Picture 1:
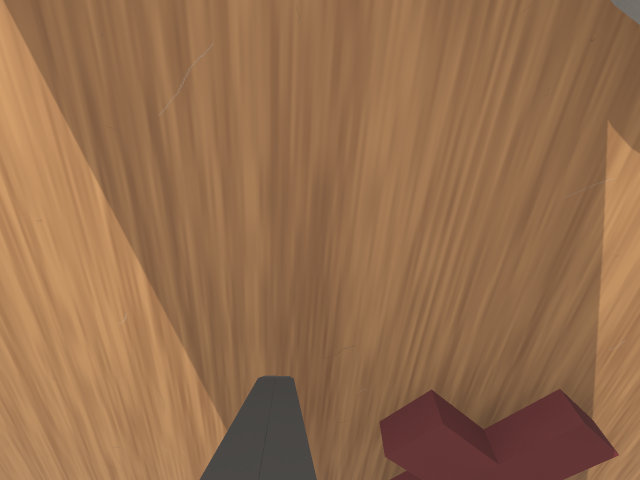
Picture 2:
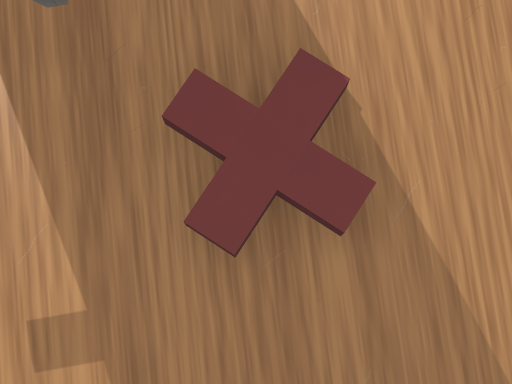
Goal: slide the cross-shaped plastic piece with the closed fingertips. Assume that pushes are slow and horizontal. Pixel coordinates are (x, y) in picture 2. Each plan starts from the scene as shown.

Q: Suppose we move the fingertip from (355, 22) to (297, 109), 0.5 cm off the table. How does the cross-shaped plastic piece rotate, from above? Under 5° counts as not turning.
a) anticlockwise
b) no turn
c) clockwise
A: b

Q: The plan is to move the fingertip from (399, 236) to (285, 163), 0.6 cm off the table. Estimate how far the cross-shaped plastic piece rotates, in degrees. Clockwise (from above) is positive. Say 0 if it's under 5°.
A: 0

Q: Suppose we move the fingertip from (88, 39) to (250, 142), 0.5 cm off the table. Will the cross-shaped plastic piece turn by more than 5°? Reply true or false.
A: false

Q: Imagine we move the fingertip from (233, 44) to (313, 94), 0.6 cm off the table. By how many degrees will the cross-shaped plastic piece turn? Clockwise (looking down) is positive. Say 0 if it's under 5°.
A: 22

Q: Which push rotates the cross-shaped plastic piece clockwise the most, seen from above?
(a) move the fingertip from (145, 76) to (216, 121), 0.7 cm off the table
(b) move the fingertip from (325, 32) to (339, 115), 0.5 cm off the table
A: (b)

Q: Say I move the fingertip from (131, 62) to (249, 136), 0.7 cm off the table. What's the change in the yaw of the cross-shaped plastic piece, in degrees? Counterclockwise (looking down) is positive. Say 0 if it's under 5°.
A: 0

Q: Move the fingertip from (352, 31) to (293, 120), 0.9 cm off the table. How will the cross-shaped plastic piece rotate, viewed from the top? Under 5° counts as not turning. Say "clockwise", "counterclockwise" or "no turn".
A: no turn

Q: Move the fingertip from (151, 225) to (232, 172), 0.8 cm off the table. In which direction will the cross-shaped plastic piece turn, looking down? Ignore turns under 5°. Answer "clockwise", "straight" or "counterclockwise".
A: counterclockwise

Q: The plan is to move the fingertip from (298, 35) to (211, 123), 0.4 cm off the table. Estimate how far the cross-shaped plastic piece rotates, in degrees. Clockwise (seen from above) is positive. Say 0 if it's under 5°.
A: -32

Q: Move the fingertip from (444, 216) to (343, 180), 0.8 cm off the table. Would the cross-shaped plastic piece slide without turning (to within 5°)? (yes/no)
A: yes
